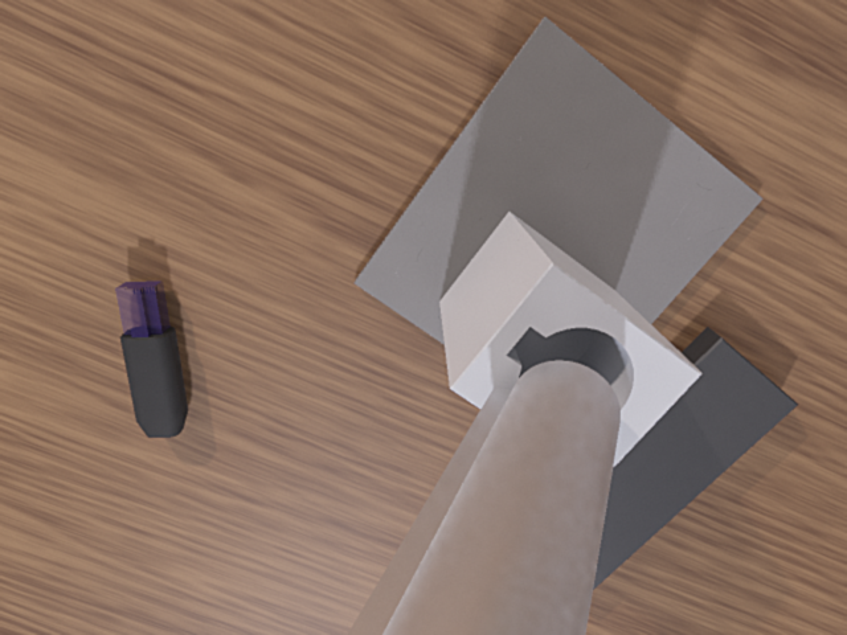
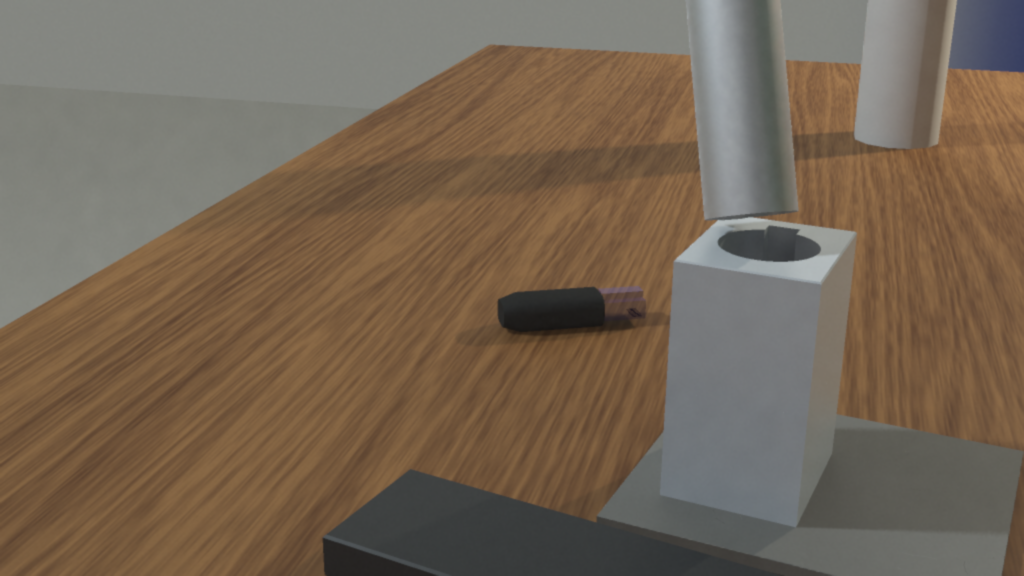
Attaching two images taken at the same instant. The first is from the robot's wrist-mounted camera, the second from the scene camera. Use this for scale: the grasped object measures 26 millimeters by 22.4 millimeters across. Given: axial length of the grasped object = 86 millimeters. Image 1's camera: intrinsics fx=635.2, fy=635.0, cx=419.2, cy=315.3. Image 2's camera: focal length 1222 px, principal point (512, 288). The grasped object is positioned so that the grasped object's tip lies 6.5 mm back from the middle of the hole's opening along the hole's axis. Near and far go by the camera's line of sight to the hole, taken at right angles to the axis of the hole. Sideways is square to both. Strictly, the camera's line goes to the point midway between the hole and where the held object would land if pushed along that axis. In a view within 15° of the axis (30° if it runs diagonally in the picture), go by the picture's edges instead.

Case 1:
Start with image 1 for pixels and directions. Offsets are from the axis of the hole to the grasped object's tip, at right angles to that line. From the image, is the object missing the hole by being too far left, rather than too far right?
Yes
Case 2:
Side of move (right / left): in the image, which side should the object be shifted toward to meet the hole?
Right
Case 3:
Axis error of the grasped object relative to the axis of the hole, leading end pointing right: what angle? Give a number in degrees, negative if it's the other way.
19
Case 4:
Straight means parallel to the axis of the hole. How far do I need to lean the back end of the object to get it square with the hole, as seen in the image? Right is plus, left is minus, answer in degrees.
19°
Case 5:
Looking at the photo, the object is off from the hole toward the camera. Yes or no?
No
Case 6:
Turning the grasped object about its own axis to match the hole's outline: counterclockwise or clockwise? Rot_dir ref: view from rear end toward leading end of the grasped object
clockwise
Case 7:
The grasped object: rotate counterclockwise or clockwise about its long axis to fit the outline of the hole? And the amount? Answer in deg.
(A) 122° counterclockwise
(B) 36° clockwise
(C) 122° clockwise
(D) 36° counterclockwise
B
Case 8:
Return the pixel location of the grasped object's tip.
(563, 410)
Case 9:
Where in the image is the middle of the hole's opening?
(576, 381)
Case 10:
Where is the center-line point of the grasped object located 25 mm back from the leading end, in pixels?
(540, 478)
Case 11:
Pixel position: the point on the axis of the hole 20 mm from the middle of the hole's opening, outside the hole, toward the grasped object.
(602, 427)
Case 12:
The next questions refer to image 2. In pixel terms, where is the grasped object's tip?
(751, 215)
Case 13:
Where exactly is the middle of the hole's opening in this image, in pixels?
(768, 245)
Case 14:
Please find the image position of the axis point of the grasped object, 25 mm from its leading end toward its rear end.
(742, 112)
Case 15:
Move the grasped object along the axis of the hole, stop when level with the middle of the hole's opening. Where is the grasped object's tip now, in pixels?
(749, 241)
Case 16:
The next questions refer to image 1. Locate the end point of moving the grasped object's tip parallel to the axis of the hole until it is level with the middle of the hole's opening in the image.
(557, 397)
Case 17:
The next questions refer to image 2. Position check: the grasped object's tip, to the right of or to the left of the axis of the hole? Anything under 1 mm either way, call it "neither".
left
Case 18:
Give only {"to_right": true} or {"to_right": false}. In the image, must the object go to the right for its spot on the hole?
{"to_right": true}
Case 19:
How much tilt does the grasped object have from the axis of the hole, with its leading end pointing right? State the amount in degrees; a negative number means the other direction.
10
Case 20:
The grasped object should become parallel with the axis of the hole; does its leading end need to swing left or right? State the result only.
left
